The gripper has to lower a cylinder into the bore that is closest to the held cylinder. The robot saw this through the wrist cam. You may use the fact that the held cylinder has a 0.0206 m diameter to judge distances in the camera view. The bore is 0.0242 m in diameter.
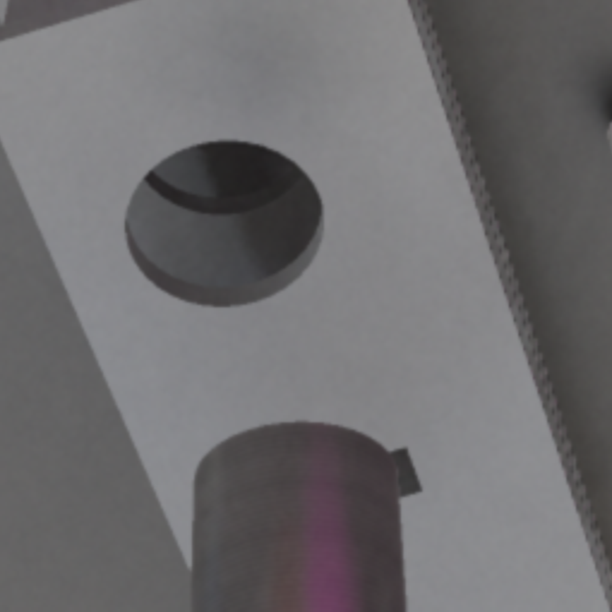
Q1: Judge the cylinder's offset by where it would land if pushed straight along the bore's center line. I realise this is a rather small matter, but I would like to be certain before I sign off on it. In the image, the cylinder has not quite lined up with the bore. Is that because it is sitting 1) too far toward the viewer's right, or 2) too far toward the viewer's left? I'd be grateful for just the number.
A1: 1
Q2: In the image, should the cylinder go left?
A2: Yes
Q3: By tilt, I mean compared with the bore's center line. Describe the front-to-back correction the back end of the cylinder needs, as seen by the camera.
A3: Leaning toward the camera
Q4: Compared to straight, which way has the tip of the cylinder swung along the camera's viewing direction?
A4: Toward the camera
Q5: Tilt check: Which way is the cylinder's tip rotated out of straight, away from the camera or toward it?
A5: The tip is rotated 16° toward the camera.
